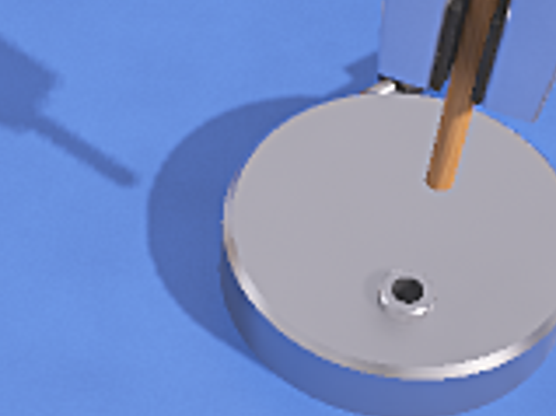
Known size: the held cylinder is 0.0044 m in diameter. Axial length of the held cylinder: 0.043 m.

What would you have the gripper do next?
Move the held cylinder 0.6 mm left and 0.6 mm away from the camera. Then slide it straight in.
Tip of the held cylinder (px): [439, 180]
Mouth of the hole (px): [407, 290]
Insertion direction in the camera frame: [0.02, 0.55, 0.83]
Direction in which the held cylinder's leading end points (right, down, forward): [0.02, 0.55, 0.83]
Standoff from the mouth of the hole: 32.2 mm
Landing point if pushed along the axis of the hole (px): [410, 293]
